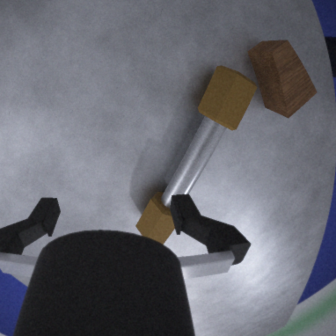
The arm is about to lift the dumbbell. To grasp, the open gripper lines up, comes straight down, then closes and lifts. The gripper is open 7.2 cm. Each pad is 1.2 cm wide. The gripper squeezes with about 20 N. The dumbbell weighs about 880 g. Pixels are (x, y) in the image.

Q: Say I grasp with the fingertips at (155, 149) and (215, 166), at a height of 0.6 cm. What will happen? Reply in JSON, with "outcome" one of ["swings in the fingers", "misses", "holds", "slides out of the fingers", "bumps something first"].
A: {"outcome": "holds"}
